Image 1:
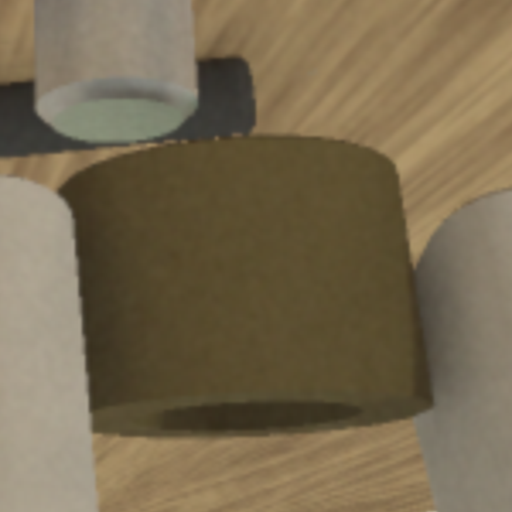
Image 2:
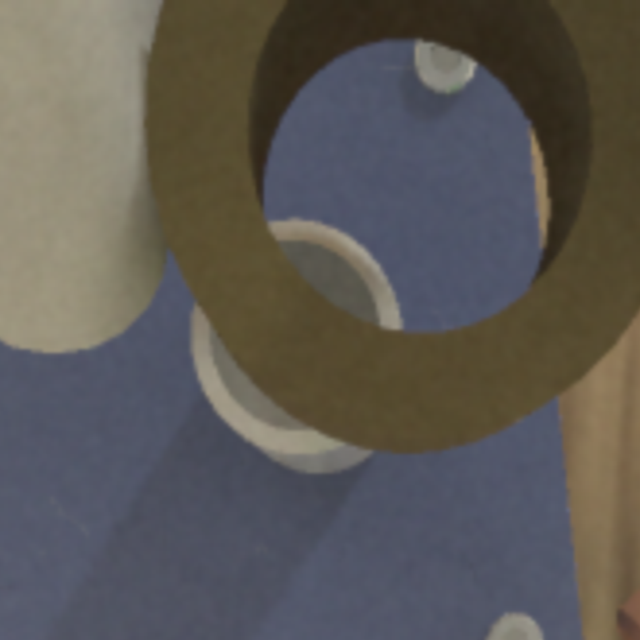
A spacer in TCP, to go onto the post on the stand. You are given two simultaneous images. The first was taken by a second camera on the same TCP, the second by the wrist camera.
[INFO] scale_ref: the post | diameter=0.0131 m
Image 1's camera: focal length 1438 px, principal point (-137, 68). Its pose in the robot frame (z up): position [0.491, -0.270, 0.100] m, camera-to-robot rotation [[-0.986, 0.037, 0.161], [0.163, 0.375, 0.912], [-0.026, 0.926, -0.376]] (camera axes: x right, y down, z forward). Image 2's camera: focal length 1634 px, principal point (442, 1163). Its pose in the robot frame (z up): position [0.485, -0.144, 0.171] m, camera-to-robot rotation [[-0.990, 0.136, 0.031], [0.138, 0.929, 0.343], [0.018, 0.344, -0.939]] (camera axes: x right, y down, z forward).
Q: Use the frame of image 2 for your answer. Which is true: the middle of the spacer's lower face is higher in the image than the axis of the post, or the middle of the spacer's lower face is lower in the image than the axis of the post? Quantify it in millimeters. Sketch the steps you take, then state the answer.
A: Leading end at (406, 208), post at (295, 337)
Gap along the axis ≈ 7.2 mm
Pushed straight on, it lands at (406, 232)
Its miss has a component of 104.6 px up in the image
Scale that way ≈ 18.49 px/mm
Offset = 104.6 / 18.49 = 5.7 mm
=> Higher, 5.7 mm
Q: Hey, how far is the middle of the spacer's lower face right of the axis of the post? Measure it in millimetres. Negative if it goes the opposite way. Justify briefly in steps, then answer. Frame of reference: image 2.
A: Leading end at (406, 208), post at (295, 337)
Gap along the axis ≈ 7.2 mm
Pushed straight on, it lands at (406, 232)
Its miss has a component of 112.8 px right
Scale that way ≈ 16.46 px/mm
Offset = 112.8 / 16.46 = 6.9 mm
=> 6.9
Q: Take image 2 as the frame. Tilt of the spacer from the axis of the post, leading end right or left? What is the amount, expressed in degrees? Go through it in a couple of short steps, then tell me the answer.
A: Leading end at (406, 208)
10 mm back along its center line: (414, 171)
If it were straight, that would be at (406, 167)
The difference has a component of 8.2 px right
At about 19.86 px/mm, that's 8.2 / 19.86 = 0.4 mm
Its back end leans asin(0.4 / 10) = 2° that way, so its leading end points left
=> Left, 2°
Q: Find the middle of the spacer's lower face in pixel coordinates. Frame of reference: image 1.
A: (221, 186)
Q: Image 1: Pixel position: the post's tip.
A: (117, 121)
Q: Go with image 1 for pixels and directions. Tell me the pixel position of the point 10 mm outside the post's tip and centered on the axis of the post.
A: (122, 239)
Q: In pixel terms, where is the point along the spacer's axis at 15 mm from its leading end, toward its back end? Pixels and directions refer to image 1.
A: (243, 385)
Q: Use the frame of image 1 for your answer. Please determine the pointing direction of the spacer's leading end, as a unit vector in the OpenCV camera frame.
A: [-0.02, -0.93, 0.36]
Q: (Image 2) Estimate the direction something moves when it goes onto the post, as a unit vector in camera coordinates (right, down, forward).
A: [-0.02, -0.34, 0.94]
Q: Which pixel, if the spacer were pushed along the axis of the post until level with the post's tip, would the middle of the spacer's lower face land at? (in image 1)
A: (215, 97)
